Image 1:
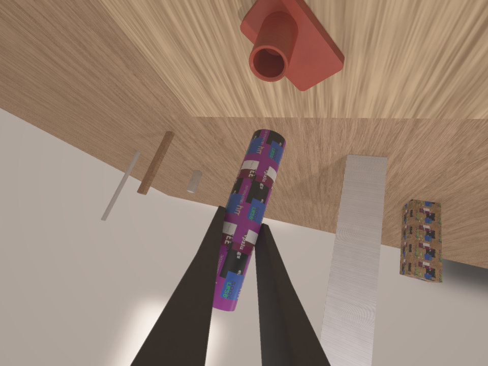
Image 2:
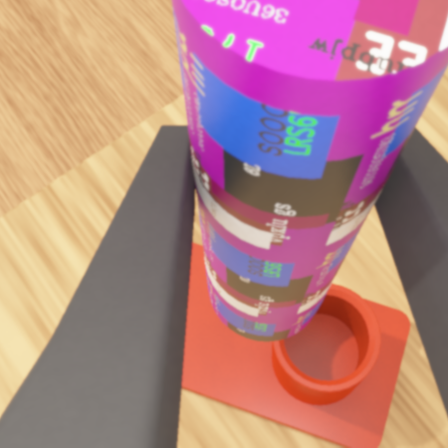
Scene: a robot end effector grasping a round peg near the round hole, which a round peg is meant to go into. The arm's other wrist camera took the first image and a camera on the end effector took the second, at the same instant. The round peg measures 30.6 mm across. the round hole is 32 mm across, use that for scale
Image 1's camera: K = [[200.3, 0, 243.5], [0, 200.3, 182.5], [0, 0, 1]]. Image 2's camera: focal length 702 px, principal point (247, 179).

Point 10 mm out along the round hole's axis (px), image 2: (328, 330)
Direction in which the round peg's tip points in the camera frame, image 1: [0.32, -0.89, 0.33]
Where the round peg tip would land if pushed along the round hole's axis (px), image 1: (288, 75)
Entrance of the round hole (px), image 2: (326, 335)
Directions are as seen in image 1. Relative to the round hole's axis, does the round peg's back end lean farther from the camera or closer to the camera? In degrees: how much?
1° closer
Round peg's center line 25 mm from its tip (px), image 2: (270, 258)
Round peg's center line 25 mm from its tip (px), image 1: (260, 164)
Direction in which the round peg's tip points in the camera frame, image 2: [-0.02, 0.38, 0.92]
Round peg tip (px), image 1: (269, 140)
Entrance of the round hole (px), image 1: (267, 65)
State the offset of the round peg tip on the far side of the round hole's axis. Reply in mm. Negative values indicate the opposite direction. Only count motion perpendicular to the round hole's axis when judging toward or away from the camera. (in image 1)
+3.1
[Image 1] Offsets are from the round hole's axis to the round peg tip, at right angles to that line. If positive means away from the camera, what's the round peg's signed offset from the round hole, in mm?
+3.1 mm
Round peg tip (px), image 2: (265, 284)
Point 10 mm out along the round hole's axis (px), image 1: (265, 72)
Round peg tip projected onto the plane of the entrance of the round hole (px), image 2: (265, 339)
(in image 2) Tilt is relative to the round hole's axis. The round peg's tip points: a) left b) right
a
